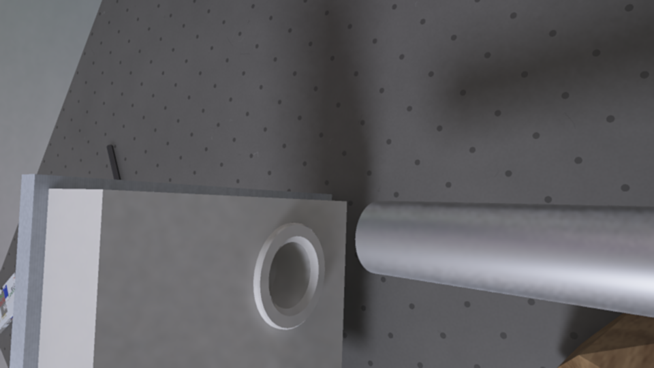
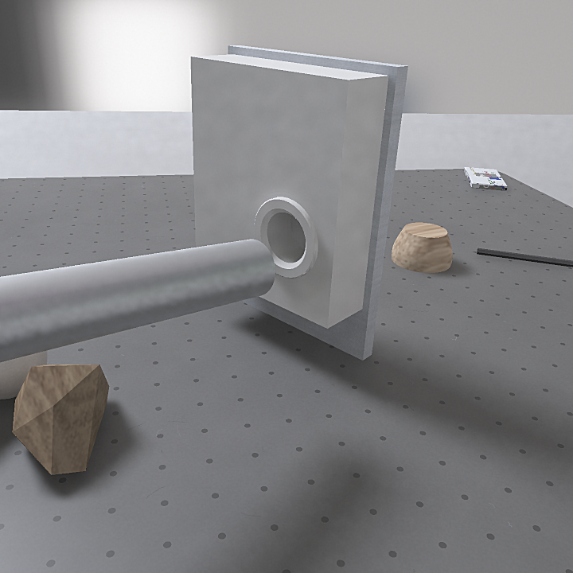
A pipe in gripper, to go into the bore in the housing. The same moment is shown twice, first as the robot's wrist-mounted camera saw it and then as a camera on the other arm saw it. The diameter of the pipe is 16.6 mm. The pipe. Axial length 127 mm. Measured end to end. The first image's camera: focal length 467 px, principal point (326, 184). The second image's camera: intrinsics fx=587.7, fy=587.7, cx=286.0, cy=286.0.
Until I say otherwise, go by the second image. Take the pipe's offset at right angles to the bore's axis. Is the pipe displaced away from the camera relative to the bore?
No

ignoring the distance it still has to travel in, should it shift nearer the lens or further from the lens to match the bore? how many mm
further from the lens, 10.8 mm

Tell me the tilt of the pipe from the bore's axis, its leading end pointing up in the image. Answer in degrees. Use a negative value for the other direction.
-7

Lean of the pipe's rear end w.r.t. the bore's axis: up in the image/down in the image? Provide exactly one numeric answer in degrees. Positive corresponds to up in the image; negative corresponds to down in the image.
7

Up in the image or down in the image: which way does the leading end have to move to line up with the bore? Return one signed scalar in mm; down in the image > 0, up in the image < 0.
-5.1

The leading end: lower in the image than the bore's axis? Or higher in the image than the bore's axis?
lower

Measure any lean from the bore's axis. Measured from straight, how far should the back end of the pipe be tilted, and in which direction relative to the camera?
5°, away from the camera
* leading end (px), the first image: (378, 236)
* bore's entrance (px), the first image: (295, 275)
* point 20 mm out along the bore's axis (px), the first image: (360, 285)
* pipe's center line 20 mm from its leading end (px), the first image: (458, 243)
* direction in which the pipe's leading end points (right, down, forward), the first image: [-0.72, 0.01, 0.69]
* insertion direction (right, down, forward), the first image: [-0.82, 0.00, 0.58]
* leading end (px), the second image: (254, 267)
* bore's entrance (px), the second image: (282, 239)
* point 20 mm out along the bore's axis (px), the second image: (238, 255)
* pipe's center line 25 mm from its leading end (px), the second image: (186, 281)
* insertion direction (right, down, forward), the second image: [0.67, -0.30, 0.68]
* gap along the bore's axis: 25.2 mm
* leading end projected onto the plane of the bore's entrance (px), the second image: (310, 245)
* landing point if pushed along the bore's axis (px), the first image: (293, 230)
